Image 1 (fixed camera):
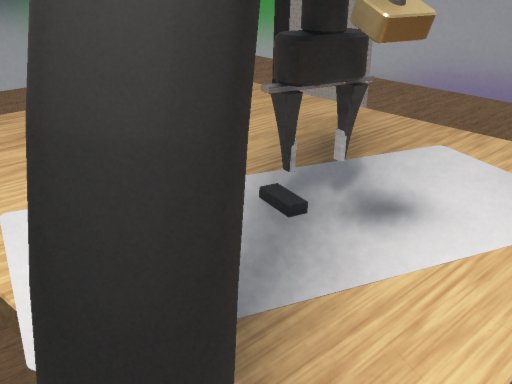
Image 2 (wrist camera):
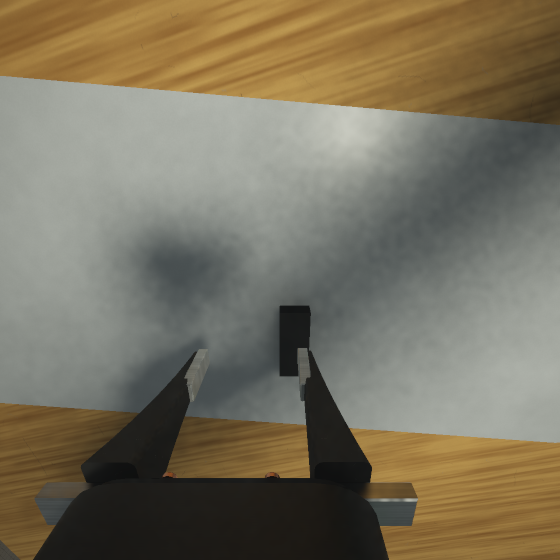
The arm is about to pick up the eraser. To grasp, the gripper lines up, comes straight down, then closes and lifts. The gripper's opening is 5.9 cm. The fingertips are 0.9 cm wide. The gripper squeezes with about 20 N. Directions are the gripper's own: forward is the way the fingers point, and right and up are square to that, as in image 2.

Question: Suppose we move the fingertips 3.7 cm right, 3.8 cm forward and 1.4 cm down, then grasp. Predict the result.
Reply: It's held firmly, and lifts cleanly.

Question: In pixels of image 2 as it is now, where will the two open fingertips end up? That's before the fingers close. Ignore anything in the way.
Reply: (268, 341) and (341, 340)

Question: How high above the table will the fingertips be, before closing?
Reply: 0.8 cm

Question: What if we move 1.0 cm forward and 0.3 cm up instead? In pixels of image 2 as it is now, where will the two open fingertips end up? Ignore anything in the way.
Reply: (212, 343) and (296, 342)

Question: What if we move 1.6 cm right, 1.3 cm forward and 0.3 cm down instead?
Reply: (236, 348) and (318, 347)

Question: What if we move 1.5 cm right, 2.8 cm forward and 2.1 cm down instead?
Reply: (240, 356) and (315, 355)

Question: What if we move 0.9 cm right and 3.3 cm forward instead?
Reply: (231, 330) and (307, 329)

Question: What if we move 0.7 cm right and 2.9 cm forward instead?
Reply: (228, 333) and (305, 332)

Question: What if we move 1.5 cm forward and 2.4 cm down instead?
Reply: (218, 370) and (296, 369)

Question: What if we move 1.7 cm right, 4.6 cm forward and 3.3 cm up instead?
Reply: (240, 284) and (316, 282)

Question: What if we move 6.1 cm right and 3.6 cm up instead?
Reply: (300, 305) and (397, 304)
